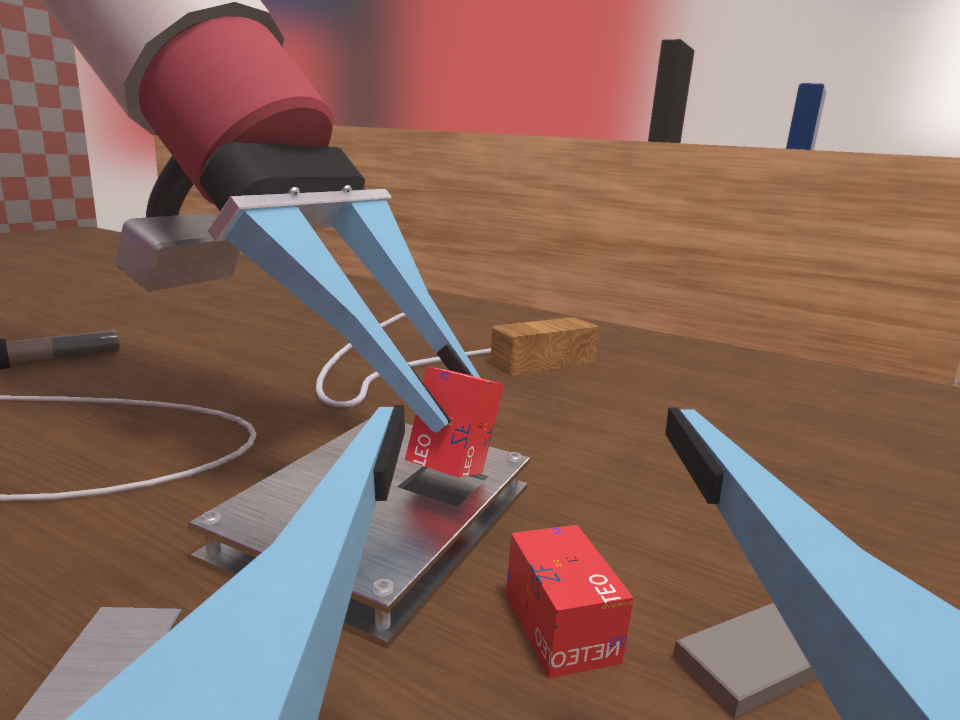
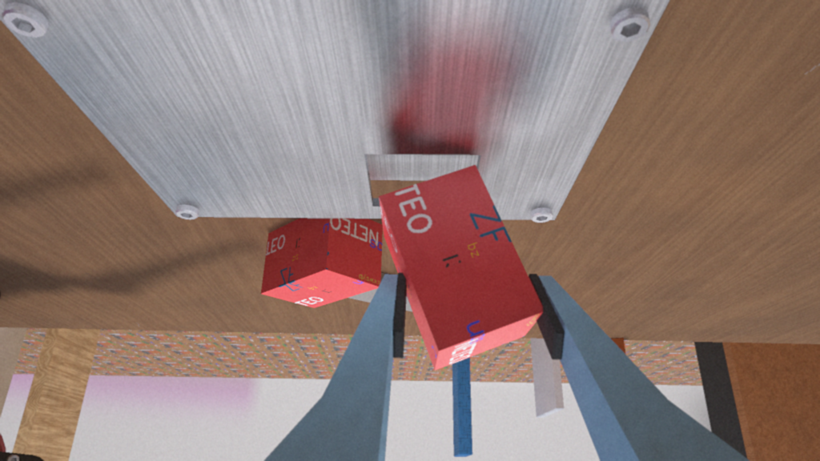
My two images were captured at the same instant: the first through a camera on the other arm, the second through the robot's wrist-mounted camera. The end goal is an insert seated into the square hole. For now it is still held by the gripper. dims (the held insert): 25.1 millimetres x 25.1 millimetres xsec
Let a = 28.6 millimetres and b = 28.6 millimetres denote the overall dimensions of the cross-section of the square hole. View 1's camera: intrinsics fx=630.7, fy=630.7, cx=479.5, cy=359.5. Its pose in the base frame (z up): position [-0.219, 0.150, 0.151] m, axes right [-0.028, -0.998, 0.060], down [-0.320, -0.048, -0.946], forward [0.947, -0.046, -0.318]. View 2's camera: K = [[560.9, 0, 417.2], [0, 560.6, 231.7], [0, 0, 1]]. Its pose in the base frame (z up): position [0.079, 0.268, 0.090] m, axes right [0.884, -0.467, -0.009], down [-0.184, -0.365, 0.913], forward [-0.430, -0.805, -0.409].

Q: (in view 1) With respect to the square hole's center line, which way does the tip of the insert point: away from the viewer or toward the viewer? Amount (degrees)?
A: toward, 18.1 degrees
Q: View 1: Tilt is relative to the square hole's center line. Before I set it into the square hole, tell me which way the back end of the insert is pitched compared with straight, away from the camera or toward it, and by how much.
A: Away from the camera by 18.1°
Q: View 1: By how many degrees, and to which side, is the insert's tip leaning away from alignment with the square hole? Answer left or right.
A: 10.8 degrees, left
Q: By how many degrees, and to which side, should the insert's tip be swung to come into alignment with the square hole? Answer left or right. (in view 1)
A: 10.8 degrees, right
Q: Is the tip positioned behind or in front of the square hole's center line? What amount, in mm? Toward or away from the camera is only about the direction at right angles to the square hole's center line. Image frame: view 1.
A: behind, 1.4 mm
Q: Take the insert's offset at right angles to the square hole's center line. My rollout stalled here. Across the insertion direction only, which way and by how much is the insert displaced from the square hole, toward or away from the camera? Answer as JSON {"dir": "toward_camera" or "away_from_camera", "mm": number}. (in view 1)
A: {"dir": "away_from_camera", "mm": 1.4}
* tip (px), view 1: [444, 466]
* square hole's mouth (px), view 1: [443, 481]
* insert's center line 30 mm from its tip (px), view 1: [461, 397]
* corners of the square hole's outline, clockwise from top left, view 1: [396, 486], [431, 459], [488, 476], [457, 506]
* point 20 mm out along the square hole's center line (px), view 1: [445, 438]
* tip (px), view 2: [426, 202]
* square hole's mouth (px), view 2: [422, 183]
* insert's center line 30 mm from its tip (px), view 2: [470, 306]
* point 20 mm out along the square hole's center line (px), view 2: [421, 251]
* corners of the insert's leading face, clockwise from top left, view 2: [378, 196], [475, 164], [466, 208], [384, 236]
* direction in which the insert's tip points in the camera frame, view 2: [-0.35, -0.86, 0.36]
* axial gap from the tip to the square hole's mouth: 6.3 mm
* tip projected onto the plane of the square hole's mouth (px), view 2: [426, 182]
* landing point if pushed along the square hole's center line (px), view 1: [443, 479]
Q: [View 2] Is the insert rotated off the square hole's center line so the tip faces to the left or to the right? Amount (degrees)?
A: left, 20.9 degrees
